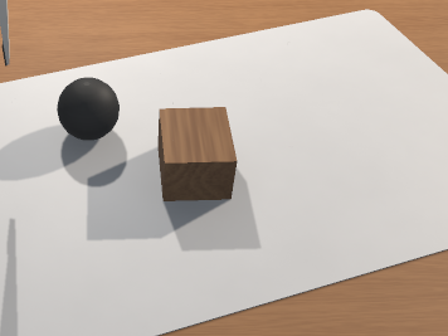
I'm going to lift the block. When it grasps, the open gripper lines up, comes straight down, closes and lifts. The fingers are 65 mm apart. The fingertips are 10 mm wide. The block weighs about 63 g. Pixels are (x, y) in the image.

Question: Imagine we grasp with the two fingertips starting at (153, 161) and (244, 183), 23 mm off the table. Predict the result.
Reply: It slips out as the fingers close.
